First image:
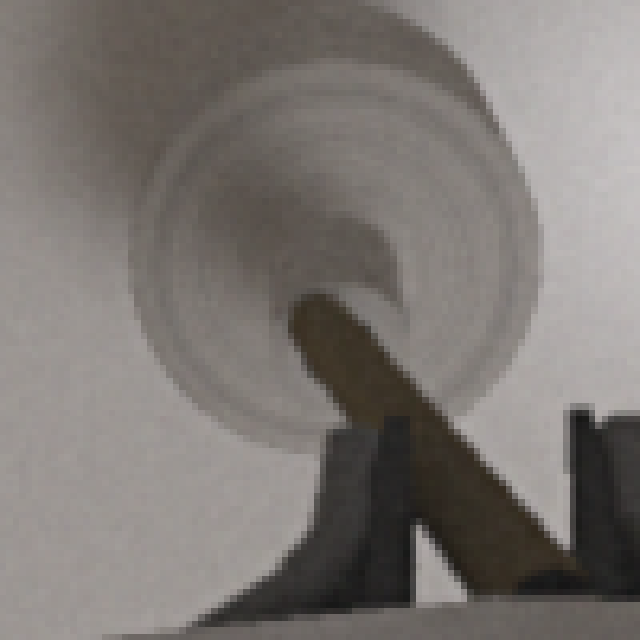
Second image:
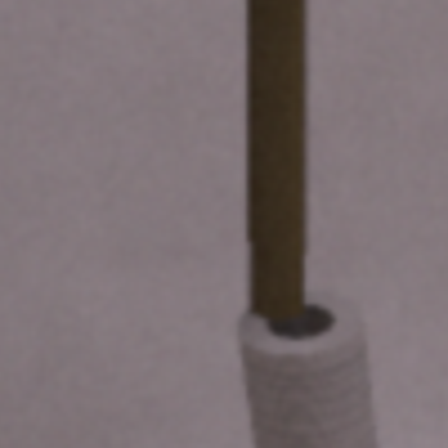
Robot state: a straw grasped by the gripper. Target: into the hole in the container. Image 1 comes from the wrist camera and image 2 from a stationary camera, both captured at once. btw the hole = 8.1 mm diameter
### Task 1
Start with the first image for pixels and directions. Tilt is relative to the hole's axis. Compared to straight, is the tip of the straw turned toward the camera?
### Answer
No
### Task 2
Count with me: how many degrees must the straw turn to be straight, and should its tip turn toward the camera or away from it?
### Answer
4.9 degrees, toward the camera.
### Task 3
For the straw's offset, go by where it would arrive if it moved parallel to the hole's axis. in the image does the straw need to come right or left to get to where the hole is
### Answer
right
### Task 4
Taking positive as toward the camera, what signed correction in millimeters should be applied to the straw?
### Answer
-3.0 mm
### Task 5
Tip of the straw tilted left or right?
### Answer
Left
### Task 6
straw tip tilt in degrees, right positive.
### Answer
-8.3
